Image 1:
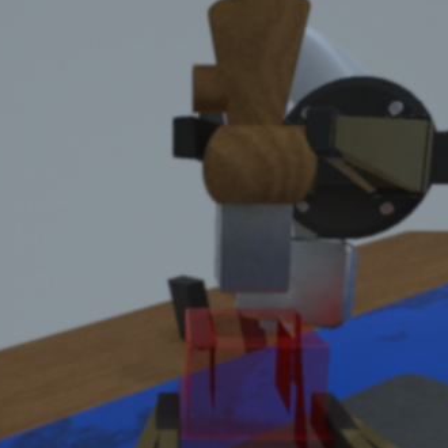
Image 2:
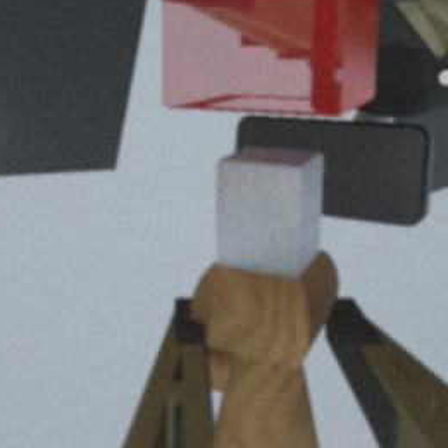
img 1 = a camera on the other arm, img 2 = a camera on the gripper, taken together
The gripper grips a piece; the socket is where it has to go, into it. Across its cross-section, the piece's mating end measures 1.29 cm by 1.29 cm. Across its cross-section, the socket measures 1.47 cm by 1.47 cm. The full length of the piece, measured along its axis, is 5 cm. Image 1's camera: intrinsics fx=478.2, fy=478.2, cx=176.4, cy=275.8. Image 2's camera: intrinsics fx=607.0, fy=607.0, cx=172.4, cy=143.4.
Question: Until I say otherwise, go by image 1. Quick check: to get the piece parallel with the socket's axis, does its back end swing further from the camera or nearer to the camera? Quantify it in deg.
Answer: 0°
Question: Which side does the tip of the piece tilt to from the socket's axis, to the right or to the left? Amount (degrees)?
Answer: 0°
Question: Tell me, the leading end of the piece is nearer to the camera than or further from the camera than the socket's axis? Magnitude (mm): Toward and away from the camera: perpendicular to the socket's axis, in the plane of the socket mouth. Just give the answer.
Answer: 0 mm
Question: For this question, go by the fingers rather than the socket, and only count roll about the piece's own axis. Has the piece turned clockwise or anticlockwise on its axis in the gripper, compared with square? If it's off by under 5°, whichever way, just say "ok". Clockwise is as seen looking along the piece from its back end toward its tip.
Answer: anticlockwise
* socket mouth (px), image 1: x=249, y=324
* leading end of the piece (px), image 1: x=249, y=285
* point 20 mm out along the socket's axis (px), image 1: x=252, y=226
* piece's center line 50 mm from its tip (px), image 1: x=257, y=13
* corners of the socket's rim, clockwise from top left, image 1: x=210, y=314, x=277, y=314, x=293, y=335, x=215, y=335
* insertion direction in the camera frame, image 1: [0.00, 0.98, 0.20]
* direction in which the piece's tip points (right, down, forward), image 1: [0.00, 0.98, 0.20]
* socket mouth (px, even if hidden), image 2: x=274, y=103
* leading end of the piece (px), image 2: x=271, y=155
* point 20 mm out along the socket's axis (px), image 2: x=271, y=230
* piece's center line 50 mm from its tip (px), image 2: x=264, y=446
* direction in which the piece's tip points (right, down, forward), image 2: [0.00, -0.99, -0.17]
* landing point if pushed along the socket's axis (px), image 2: x=272, y=103
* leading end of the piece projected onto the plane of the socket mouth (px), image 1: x=247, y=324
